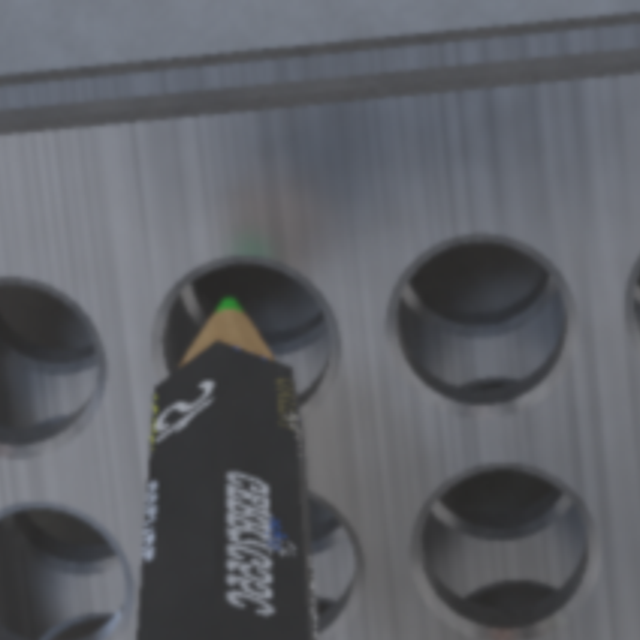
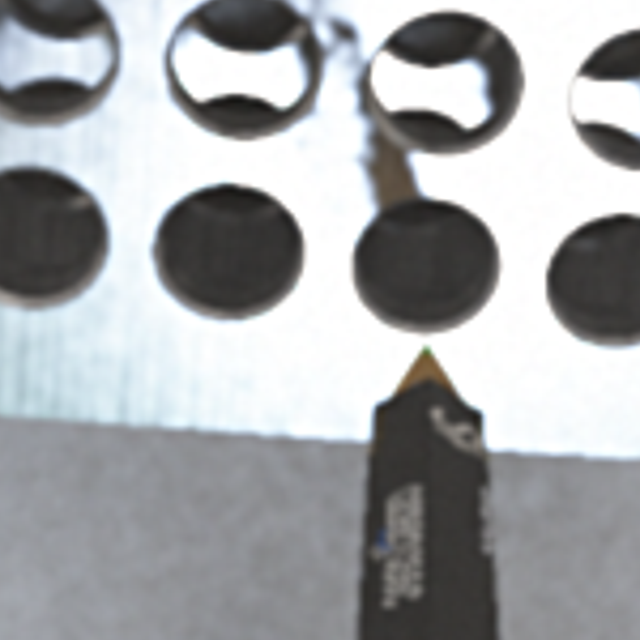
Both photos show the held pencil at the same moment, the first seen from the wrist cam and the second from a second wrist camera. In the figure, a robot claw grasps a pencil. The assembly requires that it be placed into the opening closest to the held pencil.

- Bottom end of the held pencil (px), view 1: (229,305)
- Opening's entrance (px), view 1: (245,347)
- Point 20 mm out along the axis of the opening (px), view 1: (225,424)
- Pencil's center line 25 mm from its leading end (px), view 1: (229,438)
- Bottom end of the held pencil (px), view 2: (426,347)
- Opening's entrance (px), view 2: (426,267)
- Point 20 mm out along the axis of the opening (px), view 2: (438,367)
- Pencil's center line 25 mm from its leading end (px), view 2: (425,457)
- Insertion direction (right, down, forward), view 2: [-0.05, -0.37, 0.93]
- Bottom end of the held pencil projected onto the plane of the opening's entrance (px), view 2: (422,316)
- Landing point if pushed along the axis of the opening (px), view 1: (235,284)

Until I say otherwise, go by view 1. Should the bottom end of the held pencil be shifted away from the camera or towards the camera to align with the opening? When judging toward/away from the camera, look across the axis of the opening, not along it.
Away

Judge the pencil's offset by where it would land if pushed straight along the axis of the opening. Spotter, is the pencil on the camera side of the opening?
Yes

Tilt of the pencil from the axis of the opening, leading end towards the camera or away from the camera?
Towards
